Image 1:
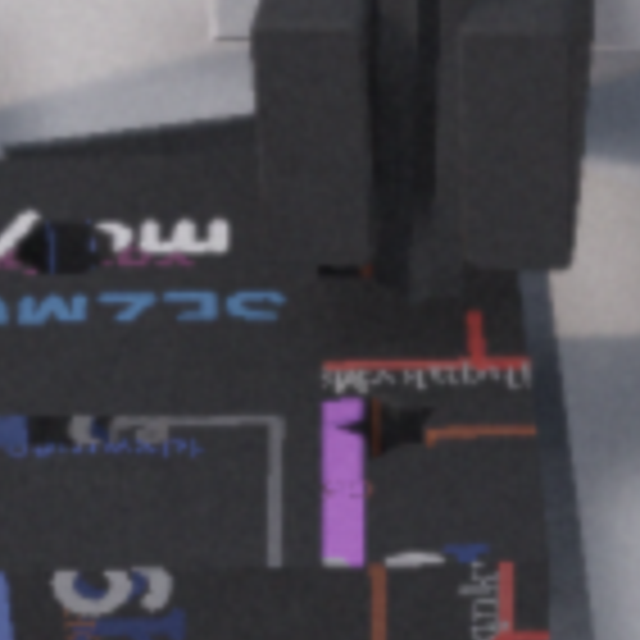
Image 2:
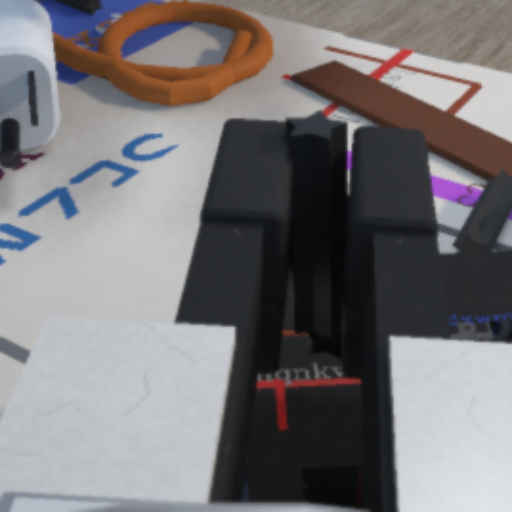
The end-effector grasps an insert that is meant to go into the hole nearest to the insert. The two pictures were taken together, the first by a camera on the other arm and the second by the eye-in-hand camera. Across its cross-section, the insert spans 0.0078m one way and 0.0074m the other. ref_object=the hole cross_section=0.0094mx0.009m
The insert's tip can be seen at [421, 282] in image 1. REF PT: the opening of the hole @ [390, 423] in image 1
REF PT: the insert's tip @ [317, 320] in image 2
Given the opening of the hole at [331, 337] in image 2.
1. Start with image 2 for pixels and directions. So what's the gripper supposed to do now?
Roll the insert 3° clockwise, as seen from its rear end. Shift the insert 2.0 mm right and 7.8 mm farther from the camera. Then guide it straight in.
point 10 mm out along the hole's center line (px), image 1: [389, 324]
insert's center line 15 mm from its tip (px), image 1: [425, 128]
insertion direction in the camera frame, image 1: [-0.01, 0.79, 0.61]
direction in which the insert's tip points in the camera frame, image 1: [-0.05, 0.79, 0.61]
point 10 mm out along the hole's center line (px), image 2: [332, 281]
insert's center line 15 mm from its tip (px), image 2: [315, 225]
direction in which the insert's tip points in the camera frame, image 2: [0.01, 0.92, 0.39]
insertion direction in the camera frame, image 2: [-0.02, 0.92, 0.40]
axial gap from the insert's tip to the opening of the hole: 9.3 mm
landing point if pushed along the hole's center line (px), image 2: [315, 375]
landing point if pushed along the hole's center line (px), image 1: [421, 373]
